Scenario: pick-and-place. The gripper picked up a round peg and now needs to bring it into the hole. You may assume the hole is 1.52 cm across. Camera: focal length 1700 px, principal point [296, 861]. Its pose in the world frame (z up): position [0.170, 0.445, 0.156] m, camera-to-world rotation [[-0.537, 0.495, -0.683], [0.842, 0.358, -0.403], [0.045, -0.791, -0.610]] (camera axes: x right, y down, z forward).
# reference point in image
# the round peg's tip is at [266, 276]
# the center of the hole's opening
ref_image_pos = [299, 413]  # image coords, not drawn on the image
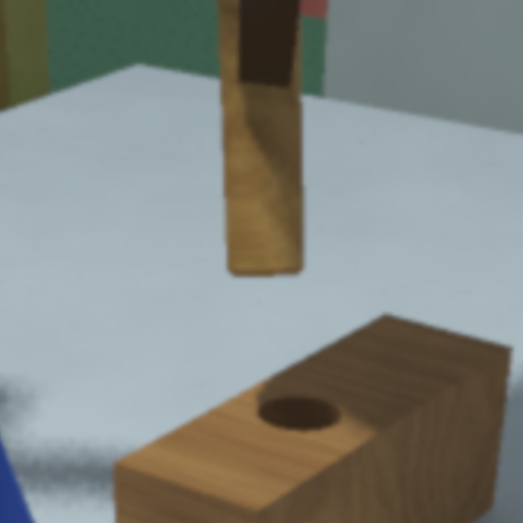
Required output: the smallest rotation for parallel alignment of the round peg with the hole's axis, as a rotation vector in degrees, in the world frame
[-13, 13, 0]

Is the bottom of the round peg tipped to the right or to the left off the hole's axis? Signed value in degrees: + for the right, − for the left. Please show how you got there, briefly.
Bottom at [266, 276]
20 mm back along its center line: [262, 148]
If it were straight, that would be at [270, 153]
The difference has a component of 8.3 px to the left
At about 6.1 px/mm, that's 8.3 / 6.1 = 1.4 mm
Its upper end leans asin(1.4 / 20) = 4° that way, so its bottom points to the right
Answer: 4

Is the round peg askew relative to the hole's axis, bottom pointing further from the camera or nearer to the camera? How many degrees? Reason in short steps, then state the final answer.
If it were straight, the round peg would be seen about 71° from end-on
It's seen about 89° from end-on
Its upper end leans 89 - 71 = 18° further from the camera, so its bottom points nearer to the camera
Answer: nearer, 18°

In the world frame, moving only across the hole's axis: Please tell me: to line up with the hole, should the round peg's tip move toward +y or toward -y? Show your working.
Move to the right ≈ 6.7 mm, along [-0.53, 0.85, 0.00]
Move further from the camera ≈ 0.0 mm, along [-0.85, -0.53, 0.00]
y: 6.7 × 0.85 + 0.0 × -0.53 = 5.7 mm
Answer: +y

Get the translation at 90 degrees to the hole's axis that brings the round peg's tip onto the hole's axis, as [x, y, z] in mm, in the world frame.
[-3.6, 5.7, 0.0]

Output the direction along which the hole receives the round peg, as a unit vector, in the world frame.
[0.00, 0.00, -1.00]
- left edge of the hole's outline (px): [256, 411]
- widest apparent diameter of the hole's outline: 85 px
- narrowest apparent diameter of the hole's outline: 34 px
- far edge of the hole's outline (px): [299, 397]
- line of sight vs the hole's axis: 67°
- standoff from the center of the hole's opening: 24.2 mm
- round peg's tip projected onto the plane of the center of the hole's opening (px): [261, 412]
